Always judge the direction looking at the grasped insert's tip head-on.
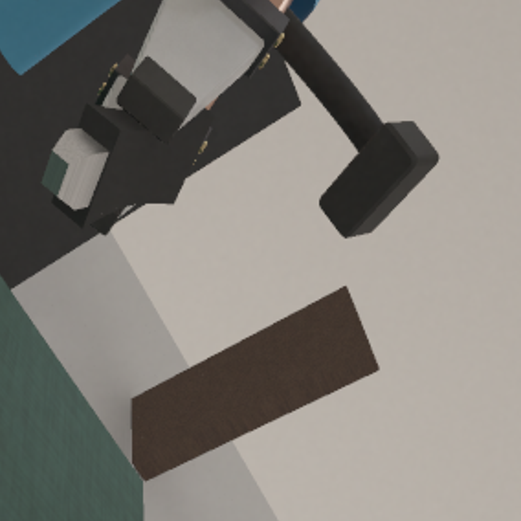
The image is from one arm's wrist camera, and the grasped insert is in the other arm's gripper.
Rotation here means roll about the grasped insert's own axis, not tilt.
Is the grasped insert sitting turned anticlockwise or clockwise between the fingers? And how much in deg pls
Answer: Anticlockwise, 12°
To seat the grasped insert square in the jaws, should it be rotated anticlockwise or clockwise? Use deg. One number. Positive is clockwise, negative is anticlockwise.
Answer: 12
